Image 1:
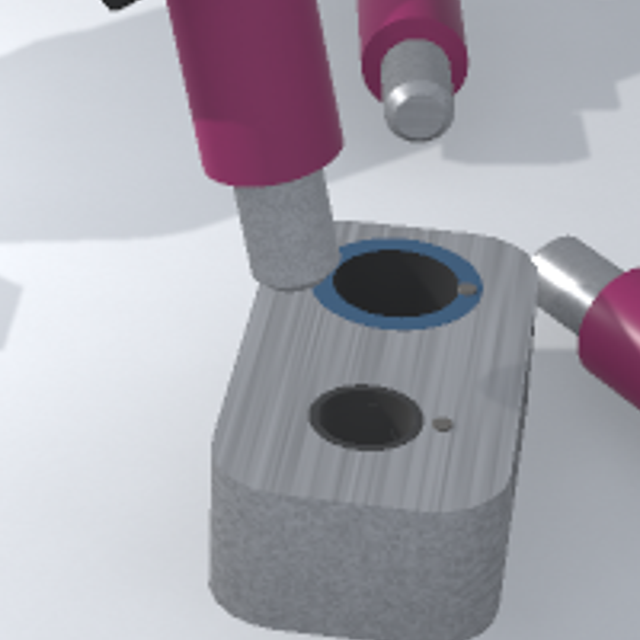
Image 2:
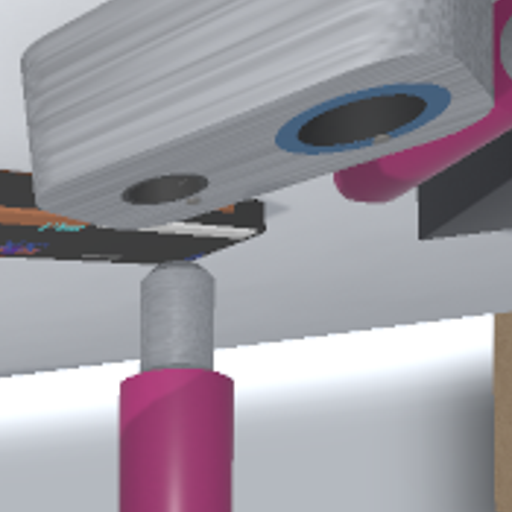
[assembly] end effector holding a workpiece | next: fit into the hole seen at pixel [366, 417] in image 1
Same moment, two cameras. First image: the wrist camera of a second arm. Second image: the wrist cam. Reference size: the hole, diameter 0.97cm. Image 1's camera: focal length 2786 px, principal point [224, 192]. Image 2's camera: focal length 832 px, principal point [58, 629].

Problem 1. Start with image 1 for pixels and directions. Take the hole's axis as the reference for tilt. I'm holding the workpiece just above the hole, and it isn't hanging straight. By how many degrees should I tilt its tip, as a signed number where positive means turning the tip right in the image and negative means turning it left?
-12°
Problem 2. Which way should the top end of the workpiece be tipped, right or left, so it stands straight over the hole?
It should be tipped right.
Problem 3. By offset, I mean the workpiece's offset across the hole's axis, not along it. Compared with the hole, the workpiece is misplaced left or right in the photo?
Left
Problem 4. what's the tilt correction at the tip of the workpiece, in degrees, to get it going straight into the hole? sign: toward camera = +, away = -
-2°
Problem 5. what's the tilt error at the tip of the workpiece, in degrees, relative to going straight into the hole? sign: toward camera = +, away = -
+2°
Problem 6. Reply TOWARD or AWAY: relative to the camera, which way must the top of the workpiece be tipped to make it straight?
TOWARD
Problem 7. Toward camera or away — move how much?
6.4 mm toward the camera.
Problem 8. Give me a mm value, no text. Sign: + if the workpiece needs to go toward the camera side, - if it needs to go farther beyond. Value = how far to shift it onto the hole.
6.4
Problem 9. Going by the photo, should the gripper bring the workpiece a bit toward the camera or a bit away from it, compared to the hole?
A bit toward the camera, 6.4 mm.
